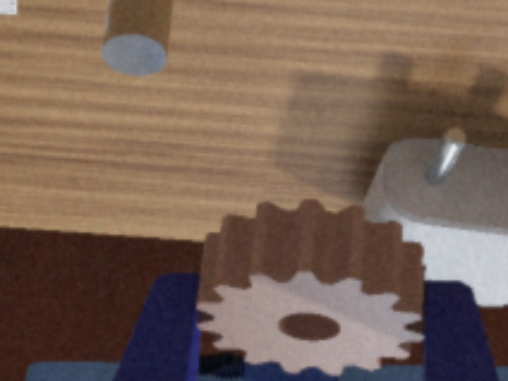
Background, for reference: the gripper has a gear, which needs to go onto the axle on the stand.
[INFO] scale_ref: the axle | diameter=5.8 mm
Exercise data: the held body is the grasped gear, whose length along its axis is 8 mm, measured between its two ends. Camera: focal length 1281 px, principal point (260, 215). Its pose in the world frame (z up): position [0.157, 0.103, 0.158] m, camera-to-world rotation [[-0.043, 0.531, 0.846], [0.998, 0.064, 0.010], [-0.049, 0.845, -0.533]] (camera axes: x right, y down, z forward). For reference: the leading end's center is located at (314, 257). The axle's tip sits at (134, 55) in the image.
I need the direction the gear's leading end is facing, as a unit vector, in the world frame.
[-0.02, 0.04, -1.00]
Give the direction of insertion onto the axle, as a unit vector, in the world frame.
[0.00, 0.00, -1.00]
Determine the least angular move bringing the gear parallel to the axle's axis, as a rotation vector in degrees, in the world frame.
[-2, -1, 0]
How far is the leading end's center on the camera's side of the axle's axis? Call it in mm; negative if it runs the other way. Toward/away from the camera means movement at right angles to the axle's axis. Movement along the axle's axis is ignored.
-25.1
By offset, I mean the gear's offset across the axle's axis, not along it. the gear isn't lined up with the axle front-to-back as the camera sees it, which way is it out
back, away from the camera
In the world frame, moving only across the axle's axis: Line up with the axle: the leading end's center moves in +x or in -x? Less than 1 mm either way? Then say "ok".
-x
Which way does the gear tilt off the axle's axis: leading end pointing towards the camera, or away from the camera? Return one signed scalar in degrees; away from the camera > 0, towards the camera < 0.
-1
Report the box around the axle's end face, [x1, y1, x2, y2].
[101, 34, 166, 76]
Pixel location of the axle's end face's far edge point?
(135, 75)
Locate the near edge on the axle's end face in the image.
(133, 34)
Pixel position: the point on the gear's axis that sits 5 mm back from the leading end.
(311, 300)
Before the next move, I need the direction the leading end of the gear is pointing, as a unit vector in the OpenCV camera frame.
[0.09, -0.85, 0.51]
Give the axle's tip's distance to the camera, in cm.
11.5 cm
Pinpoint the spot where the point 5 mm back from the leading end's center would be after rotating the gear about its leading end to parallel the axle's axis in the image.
(313, 299)
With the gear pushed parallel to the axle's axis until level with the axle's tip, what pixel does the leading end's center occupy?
(315, 220)
